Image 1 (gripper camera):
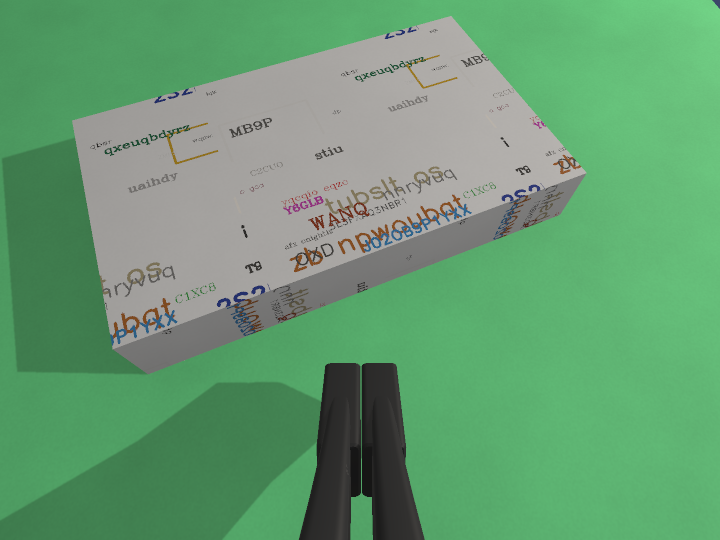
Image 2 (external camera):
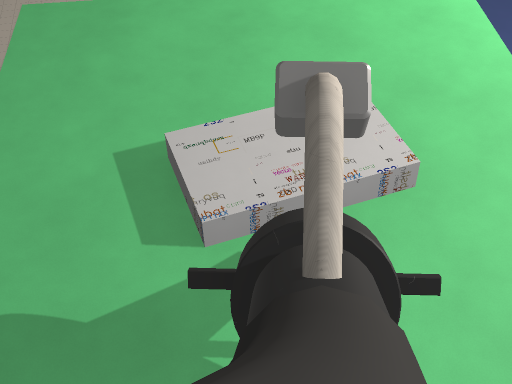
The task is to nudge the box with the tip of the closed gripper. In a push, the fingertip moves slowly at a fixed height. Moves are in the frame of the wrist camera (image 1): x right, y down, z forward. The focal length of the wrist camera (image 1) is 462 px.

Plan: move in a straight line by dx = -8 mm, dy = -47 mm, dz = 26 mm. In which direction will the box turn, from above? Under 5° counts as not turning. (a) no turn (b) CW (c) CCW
a
